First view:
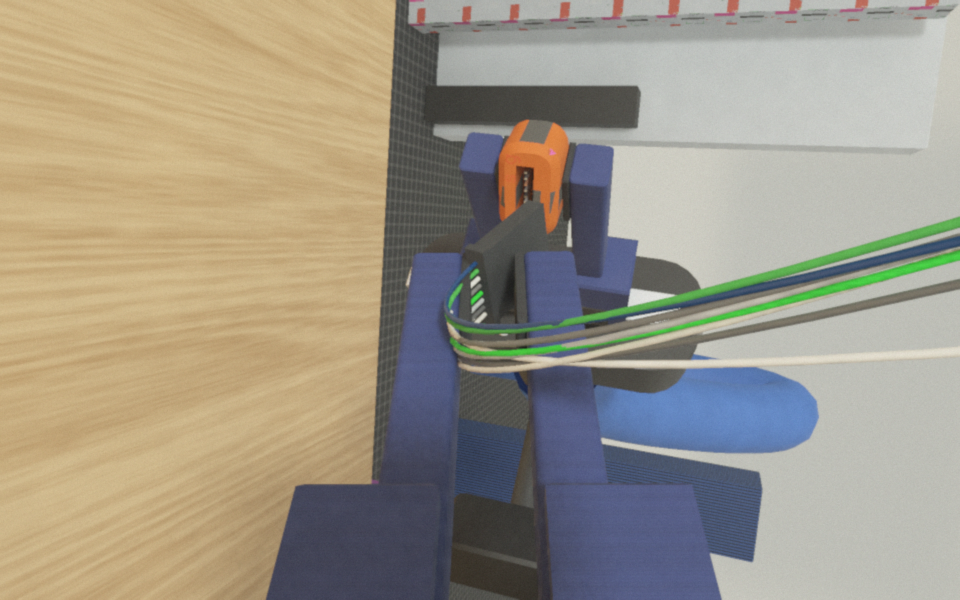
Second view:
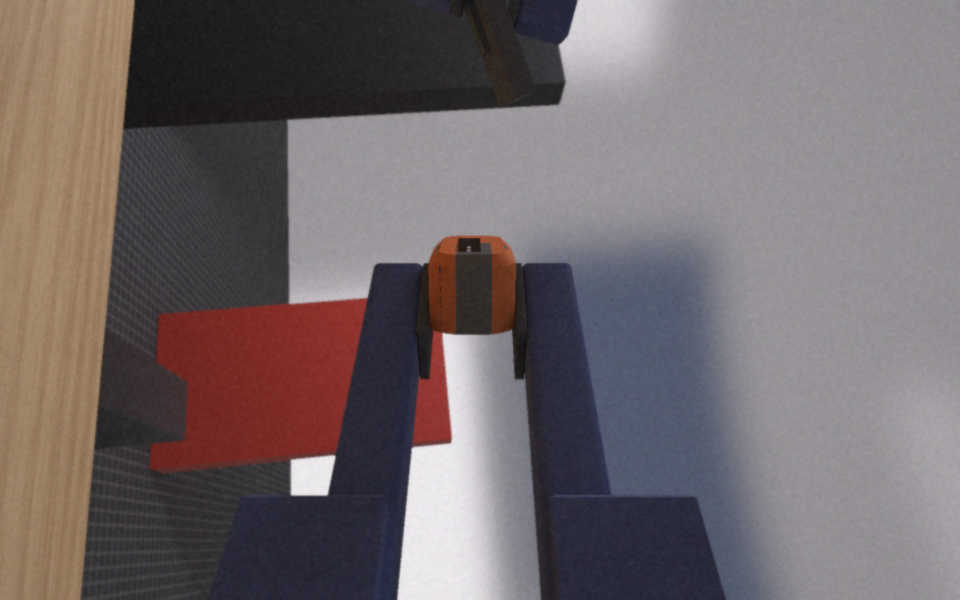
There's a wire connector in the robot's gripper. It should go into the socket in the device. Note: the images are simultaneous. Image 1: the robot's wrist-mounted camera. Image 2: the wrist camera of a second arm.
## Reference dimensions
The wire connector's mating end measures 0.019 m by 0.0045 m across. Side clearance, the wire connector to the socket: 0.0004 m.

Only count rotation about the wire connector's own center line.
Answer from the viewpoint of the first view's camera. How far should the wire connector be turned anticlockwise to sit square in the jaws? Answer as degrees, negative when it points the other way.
-8.5

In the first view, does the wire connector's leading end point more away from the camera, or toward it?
away

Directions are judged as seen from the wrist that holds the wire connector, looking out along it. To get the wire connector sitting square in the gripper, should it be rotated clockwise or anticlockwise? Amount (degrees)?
clockwise, 8.5°

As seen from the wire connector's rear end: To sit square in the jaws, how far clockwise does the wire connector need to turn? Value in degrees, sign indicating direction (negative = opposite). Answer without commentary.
+8.5

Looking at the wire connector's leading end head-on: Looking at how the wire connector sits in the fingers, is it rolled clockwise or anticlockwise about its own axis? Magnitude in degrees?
clockwise, 8.5°
